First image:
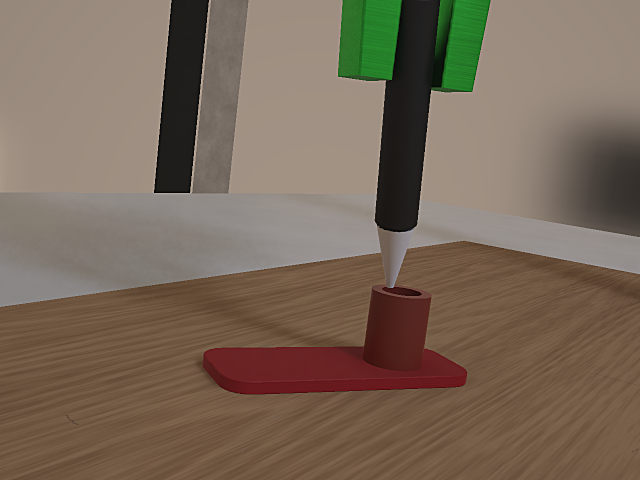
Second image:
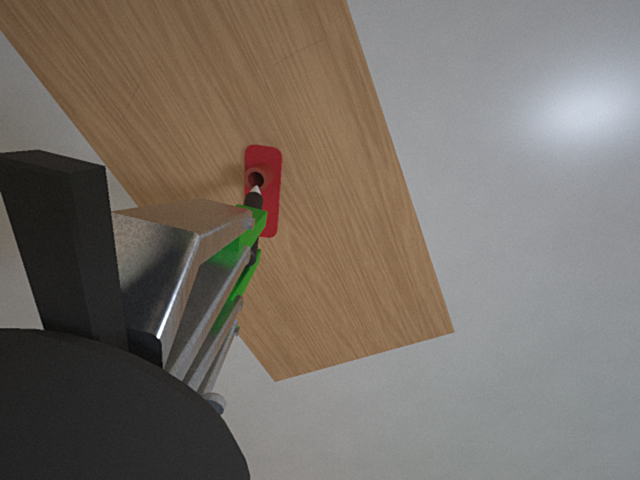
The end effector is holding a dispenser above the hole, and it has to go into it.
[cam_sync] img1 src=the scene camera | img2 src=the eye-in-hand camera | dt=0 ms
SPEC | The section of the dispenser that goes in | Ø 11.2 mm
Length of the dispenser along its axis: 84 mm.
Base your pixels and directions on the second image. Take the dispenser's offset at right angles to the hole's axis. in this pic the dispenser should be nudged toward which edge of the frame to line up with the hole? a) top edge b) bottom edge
a
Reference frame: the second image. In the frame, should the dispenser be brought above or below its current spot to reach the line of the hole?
Above
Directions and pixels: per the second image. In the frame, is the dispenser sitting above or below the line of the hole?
Below
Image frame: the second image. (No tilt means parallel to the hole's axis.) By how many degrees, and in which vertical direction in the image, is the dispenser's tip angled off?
11° up
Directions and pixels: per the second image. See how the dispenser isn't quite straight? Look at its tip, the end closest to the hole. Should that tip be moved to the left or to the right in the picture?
Right
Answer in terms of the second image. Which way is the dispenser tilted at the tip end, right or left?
Left
